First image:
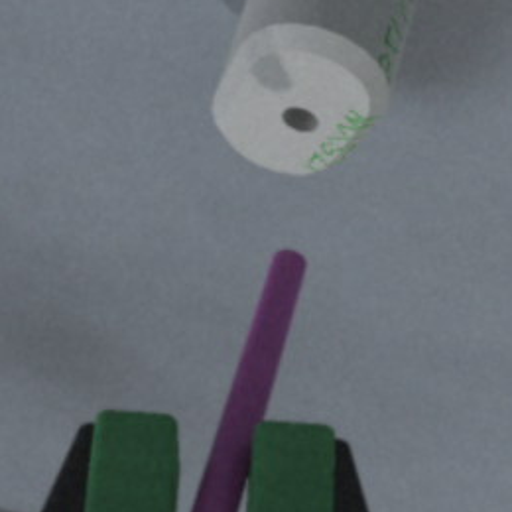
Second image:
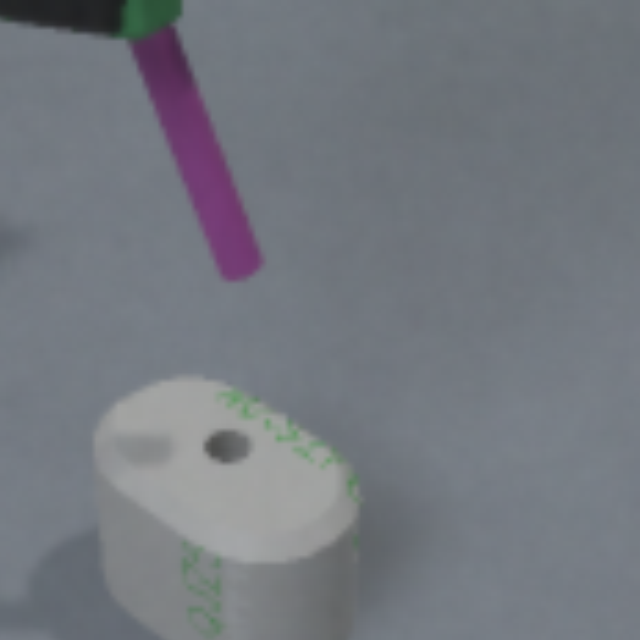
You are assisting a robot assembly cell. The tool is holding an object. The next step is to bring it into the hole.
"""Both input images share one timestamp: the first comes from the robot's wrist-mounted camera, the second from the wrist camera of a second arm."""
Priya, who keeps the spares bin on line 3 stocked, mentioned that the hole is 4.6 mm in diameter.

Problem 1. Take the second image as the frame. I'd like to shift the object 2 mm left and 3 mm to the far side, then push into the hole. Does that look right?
No. That move goes the wrong way. Tilt the object's tail end 19° right and 12° to the near side, pivoting on its tip. Move the object 2 mm left and 3 mm to the near side. Then guide it straight in.
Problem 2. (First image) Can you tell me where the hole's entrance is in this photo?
[300, 119]
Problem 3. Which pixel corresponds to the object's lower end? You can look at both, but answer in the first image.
[289, 261]
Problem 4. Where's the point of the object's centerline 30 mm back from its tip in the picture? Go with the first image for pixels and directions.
[228, 464]
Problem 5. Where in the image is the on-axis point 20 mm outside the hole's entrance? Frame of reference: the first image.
[256, 264]
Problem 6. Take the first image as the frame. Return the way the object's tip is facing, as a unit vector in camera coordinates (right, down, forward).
[0.20, -0.76, 0.62]
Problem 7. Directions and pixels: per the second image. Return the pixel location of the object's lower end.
[243, 270]
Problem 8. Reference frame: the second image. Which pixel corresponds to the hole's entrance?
[228, 446]
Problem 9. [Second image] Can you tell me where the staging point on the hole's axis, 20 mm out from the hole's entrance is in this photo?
[225, 281]
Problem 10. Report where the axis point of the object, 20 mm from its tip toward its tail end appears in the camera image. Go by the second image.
[164, 68]
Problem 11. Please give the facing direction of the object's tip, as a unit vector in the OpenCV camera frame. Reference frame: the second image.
[0.33, 0.77, 0.55]
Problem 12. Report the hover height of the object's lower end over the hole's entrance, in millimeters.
19 mm
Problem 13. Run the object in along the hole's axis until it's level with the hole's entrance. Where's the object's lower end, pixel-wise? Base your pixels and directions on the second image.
[244, 423]
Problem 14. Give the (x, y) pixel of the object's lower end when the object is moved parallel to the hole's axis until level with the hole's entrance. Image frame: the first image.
[328, 127]
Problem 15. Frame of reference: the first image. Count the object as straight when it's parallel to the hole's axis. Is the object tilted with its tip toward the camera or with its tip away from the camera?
It's tilted 22° with its tip away from the camera.
